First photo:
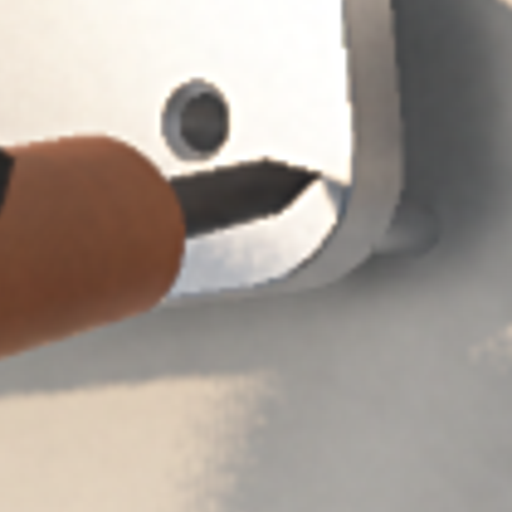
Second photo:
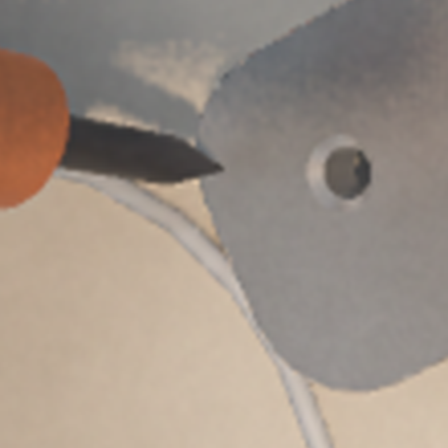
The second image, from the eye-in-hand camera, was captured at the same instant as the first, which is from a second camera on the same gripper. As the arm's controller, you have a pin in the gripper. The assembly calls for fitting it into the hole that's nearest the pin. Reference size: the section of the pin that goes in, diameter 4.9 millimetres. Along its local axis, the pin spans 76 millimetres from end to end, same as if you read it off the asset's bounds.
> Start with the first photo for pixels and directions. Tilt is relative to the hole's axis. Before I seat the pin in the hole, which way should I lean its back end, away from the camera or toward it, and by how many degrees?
Away from the camera, by 4 degrees.
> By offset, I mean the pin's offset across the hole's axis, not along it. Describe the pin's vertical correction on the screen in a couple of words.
Move it up
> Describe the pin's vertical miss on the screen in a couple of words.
Too far down
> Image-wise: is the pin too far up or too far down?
Too far down
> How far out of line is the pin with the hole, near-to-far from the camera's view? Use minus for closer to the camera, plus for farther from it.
-13.3 mm
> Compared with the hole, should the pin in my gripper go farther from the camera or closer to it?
It should go farther from the camera.
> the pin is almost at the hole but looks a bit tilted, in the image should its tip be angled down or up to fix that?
its tip should be angled down.
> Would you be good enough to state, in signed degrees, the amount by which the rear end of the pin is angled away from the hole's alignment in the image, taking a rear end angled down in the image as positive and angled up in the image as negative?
+12°
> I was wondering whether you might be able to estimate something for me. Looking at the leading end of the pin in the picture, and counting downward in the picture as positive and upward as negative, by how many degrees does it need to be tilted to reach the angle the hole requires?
+12°
